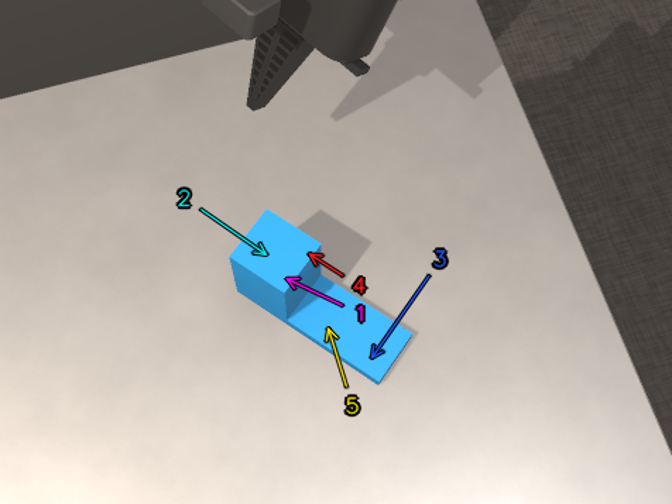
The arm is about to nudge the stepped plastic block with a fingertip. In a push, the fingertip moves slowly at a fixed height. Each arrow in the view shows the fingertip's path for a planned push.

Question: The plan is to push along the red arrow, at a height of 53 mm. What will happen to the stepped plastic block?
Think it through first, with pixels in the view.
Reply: The push goes from (342, 275) to (309, 254).
In the view, it goes mostly left.
The center of mass is at (292, 281). Projected to the push's height, it's at (291, 270).
The push's line passes above the center of mass.
Pushing left, above the center of mass, turns it counterclockwise.
Answer: It slides, and turns counterclockwise by about 15° (seen from above).
